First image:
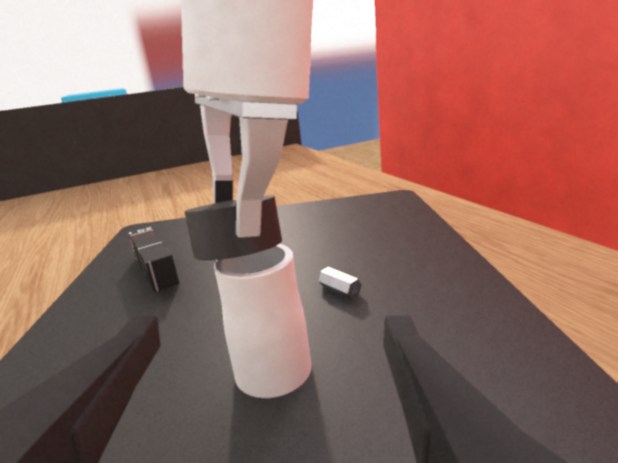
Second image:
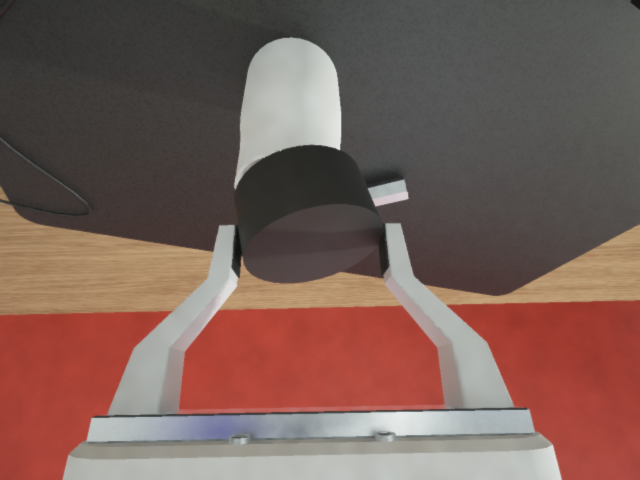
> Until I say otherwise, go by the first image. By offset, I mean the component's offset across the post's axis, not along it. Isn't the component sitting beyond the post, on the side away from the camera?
Yes

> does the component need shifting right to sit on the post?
yes

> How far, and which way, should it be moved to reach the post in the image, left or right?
6.5 mm right

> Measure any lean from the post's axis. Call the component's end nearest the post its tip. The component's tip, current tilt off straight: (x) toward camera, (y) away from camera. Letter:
x

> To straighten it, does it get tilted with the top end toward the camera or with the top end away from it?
Top toward
